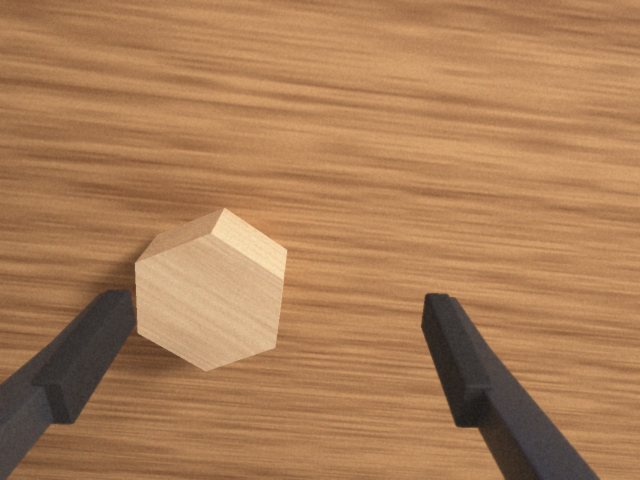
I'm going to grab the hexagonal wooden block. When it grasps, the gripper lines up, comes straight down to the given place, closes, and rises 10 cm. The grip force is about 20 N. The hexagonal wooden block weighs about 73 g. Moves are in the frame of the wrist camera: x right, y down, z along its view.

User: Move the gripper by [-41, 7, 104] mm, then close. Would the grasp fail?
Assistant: No.
